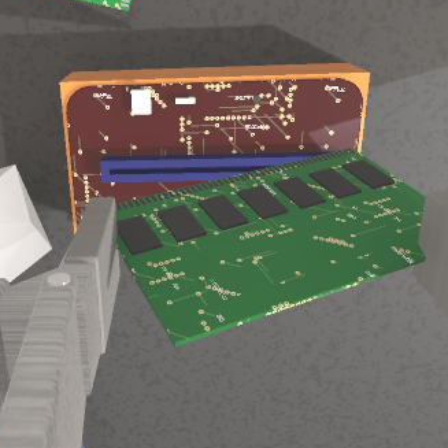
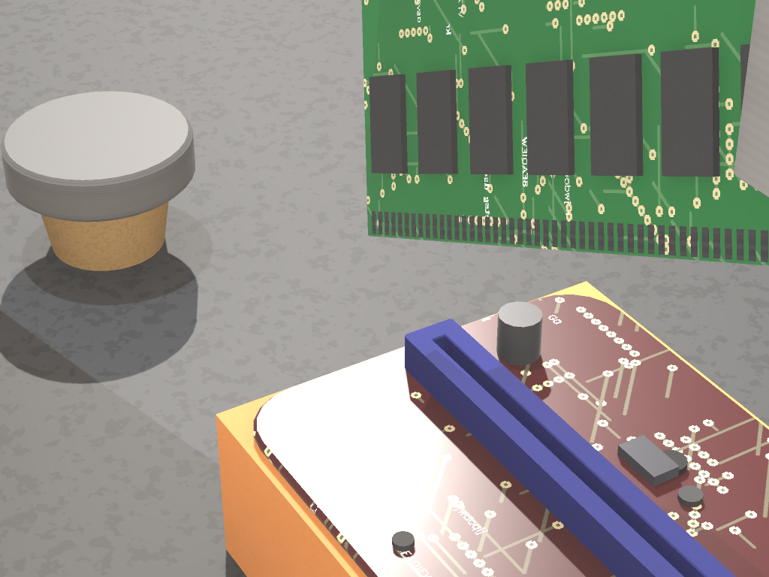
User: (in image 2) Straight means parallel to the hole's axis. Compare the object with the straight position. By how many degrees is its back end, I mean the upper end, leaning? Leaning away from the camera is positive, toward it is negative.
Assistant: +28.7°

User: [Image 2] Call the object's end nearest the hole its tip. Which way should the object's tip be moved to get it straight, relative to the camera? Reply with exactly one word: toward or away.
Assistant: away

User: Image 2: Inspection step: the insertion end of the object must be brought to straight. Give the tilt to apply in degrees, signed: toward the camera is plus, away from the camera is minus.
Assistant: -28.7°

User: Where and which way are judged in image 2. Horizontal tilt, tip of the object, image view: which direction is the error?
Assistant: Right

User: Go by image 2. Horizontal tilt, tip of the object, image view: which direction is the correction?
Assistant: Left

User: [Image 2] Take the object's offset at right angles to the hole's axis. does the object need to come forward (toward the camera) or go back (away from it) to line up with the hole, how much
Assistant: back, 9.4 mm

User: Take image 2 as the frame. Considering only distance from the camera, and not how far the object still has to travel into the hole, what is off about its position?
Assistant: It is too close to the camera

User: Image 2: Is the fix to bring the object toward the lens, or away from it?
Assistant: Away from the lens, 9.4 mm.

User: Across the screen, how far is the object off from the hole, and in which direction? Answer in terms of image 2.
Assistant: 10.6 mm to the left

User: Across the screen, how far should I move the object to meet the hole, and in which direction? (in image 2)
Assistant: 10.6 mm to the right

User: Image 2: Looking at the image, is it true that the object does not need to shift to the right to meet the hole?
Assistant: No
